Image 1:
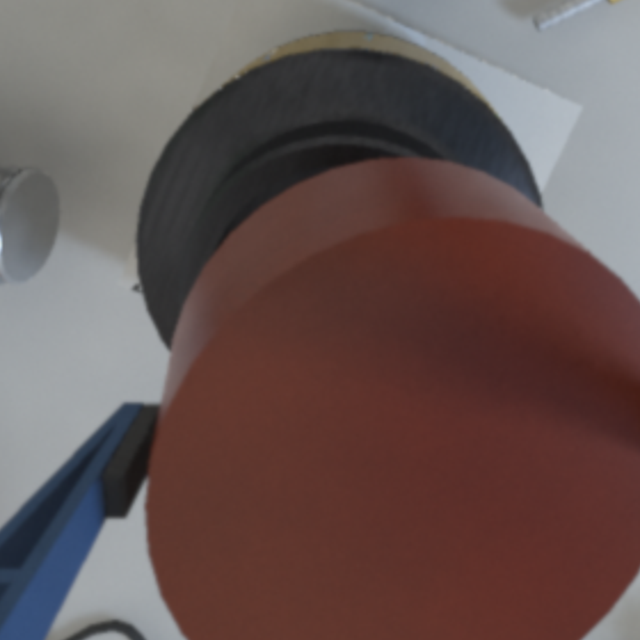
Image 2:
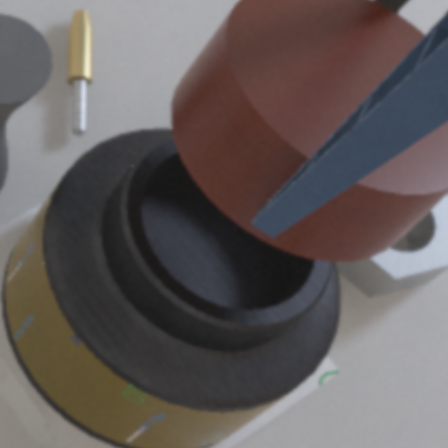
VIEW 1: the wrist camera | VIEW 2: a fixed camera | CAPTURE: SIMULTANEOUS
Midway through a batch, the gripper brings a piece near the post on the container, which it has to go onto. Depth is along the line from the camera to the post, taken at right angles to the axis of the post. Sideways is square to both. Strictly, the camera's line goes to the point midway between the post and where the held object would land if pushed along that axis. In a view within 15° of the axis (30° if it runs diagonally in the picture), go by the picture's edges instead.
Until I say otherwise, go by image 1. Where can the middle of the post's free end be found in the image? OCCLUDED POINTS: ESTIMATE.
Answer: (341, 293)
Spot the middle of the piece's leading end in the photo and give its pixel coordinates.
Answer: (394, 365)
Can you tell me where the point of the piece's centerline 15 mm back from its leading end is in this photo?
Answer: (415, 424)
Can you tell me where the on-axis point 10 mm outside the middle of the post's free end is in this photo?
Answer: (338, 319)
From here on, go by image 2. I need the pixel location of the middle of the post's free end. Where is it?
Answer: (229, 225)
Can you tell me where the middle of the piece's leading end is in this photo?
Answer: (290, 152)
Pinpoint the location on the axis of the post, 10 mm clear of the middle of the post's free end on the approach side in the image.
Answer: (248, 206)
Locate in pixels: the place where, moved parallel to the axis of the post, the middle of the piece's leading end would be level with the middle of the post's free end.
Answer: (243, 201)
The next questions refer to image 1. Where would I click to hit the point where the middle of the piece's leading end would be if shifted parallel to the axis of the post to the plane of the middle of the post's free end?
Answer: (391, 293)
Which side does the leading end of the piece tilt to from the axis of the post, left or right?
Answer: Left
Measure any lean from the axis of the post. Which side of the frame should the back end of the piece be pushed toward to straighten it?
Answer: Left
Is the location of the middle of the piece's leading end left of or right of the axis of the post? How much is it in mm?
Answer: 8.4 mm right
